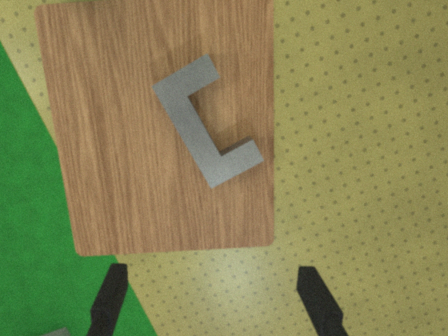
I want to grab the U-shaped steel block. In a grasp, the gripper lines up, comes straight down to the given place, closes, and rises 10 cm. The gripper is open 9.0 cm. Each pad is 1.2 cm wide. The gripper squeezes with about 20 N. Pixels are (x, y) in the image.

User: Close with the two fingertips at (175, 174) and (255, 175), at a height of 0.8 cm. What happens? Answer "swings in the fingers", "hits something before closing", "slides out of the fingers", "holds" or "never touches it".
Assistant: slides out of the fingers
